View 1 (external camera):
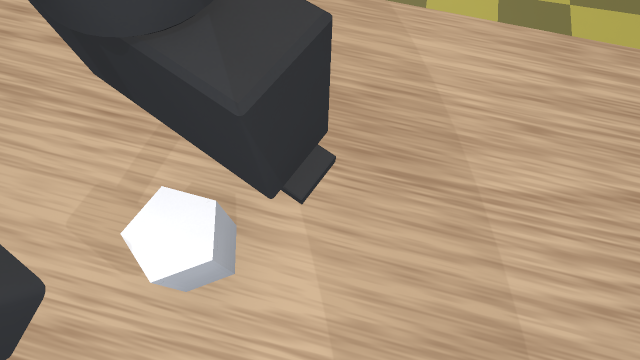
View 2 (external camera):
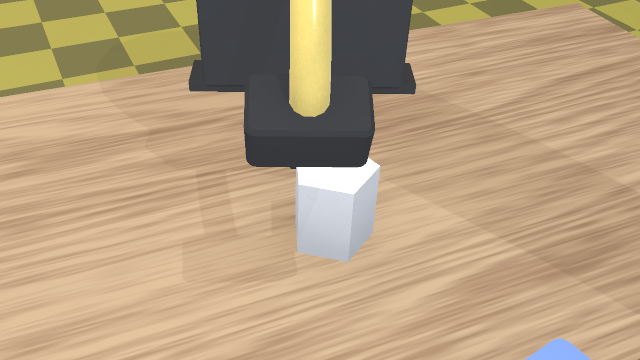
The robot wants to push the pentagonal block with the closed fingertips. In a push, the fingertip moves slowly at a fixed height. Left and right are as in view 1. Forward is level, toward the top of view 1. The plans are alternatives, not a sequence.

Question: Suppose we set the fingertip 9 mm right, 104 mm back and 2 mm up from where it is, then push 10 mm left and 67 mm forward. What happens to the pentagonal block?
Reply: It slides, and turns counterclockwise by about 45° (seen from above).

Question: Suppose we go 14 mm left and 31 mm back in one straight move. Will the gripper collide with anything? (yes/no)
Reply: yes

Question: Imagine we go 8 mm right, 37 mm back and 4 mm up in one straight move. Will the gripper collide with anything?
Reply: Yes.

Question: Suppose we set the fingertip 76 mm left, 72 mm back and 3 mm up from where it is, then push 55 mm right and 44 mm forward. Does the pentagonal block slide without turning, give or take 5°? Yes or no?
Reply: No

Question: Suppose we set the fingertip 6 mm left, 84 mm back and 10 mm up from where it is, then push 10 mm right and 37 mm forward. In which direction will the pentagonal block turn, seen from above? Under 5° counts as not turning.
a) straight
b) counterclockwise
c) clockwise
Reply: b
